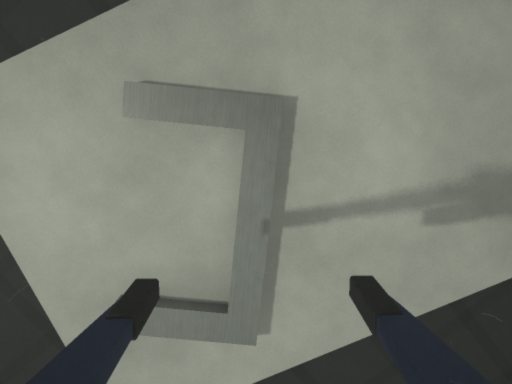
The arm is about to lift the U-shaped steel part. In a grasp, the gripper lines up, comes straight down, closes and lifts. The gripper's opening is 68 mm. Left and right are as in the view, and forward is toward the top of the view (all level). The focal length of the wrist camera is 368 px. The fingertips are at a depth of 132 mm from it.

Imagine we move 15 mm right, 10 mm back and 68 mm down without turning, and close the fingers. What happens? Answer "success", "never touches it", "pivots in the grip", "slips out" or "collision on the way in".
success

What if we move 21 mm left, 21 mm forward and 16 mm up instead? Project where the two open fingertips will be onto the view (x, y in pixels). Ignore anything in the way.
[75, 245] and [298, 242]

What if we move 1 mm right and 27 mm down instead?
[177, 262] and [335, 260]

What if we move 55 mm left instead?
[5, 289] and [196, 286]

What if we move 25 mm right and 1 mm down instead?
[230, 287] and [418, 285]

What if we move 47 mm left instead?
[26, 289] and [216, 286]

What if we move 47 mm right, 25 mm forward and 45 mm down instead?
[281, 196] and [426, 195]
